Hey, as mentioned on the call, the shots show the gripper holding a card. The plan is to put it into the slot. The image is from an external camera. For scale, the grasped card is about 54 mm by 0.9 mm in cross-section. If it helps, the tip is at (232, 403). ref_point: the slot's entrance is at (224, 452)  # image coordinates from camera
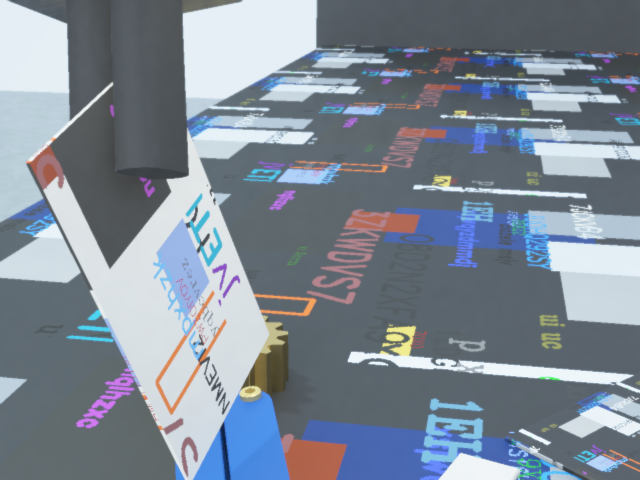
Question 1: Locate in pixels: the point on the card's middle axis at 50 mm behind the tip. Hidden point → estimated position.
(159, 240)

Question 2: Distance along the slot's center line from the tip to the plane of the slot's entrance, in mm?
11.0 mm

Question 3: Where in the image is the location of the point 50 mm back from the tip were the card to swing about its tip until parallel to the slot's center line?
(202, 214)

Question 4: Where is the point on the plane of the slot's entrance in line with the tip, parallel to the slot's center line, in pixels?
(238, 441)

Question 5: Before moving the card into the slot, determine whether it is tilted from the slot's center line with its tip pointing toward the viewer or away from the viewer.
away

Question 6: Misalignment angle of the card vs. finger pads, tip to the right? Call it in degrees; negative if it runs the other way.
0

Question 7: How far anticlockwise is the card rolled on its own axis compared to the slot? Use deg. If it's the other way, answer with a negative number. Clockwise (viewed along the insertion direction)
-29

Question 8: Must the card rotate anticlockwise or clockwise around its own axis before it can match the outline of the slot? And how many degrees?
anticlockwise, 29 degrees

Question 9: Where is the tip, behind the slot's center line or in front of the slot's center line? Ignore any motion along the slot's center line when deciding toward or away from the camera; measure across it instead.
behind

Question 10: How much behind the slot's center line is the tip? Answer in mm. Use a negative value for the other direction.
+4.3

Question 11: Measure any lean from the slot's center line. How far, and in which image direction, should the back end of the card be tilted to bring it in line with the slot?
12° to the right
